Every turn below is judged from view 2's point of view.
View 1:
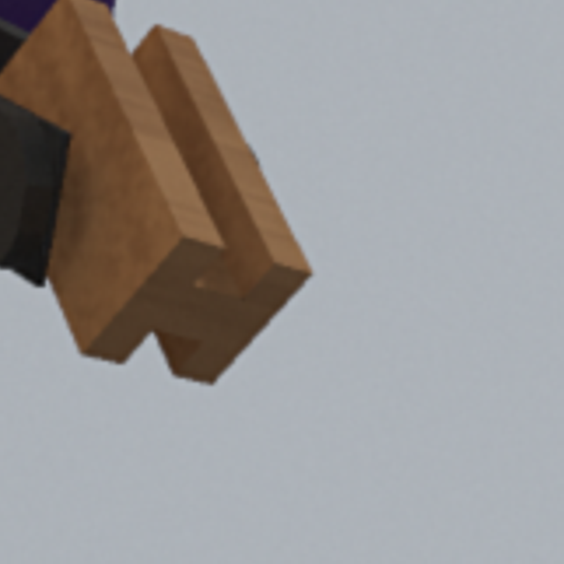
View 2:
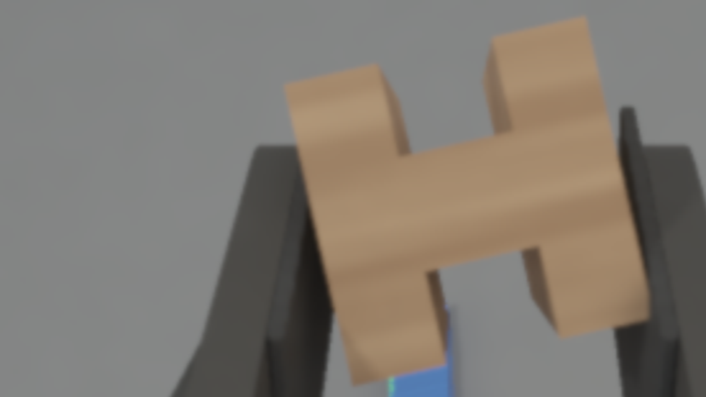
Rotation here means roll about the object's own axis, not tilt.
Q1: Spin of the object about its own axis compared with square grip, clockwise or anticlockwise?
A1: Anticlockwise
